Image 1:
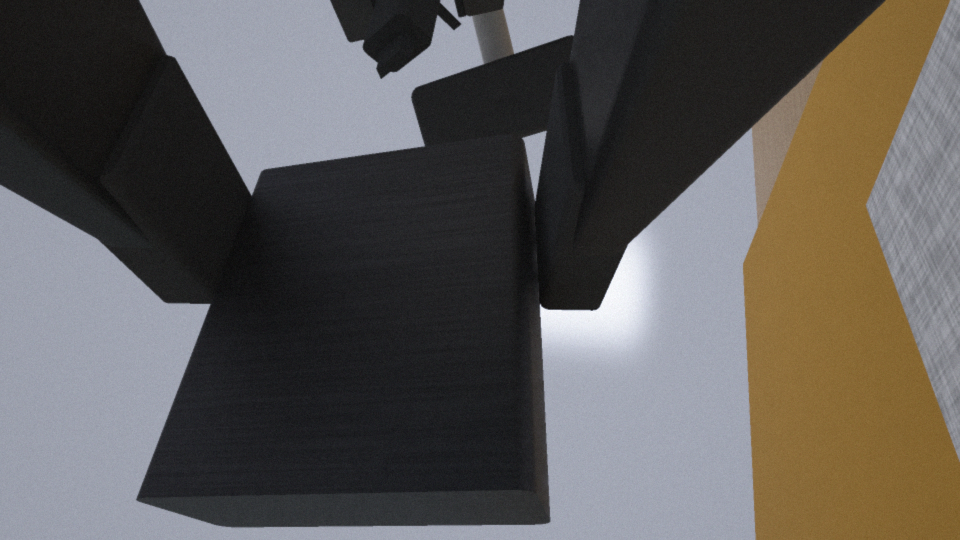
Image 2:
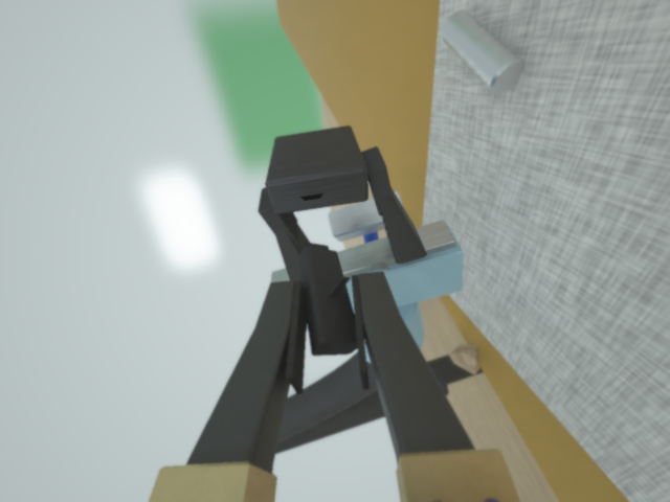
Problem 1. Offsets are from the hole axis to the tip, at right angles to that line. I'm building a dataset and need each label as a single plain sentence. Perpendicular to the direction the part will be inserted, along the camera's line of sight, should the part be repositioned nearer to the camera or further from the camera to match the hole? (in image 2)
It should be repositioned nearer to the camera.
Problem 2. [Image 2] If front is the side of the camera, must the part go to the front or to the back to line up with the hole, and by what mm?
To the front, 4 mm.
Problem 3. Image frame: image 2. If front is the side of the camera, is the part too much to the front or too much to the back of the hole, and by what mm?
Too much to the back, 4 mm.
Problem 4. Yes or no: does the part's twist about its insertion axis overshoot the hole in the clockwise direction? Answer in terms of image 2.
Yes
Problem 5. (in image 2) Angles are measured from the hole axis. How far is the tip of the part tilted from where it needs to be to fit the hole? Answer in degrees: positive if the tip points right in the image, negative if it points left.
-7°
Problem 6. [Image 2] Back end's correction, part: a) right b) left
b
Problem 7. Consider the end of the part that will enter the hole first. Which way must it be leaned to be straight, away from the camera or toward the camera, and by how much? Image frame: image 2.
Away from the camera, 5°
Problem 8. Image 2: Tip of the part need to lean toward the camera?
No
